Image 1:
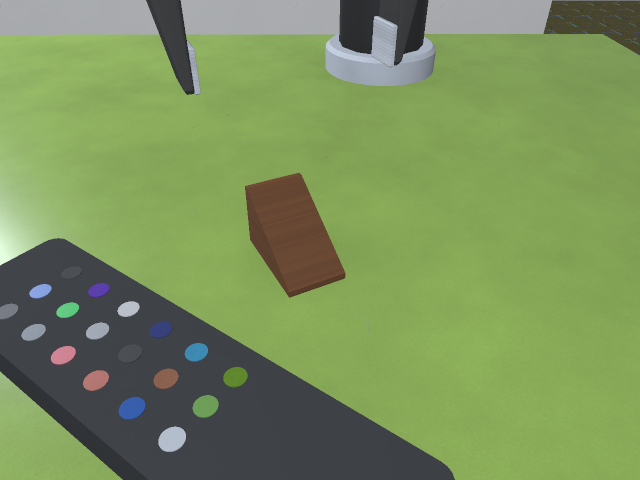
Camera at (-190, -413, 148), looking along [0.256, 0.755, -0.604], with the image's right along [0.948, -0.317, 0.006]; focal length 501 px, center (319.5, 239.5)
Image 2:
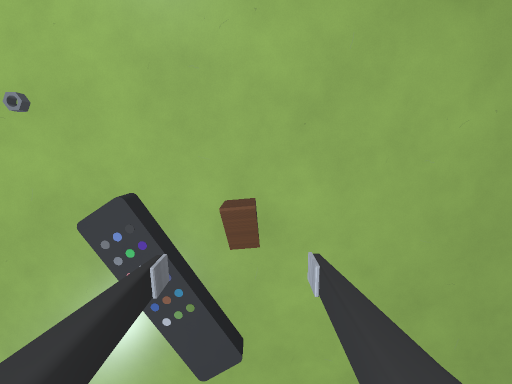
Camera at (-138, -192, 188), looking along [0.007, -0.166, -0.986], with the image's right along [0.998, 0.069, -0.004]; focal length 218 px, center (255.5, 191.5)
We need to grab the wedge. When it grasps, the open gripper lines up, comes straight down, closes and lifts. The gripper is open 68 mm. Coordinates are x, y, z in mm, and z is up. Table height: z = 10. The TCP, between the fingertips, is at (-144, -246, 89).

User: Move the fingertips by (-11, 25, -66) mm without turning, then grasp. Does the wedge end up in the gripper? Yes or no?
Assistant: No

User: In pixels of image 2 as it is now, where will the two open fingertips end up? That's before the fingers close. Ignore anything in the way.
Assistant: (189, 192) and (277, 191)

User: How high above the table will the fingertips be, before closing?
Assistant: 13 mm
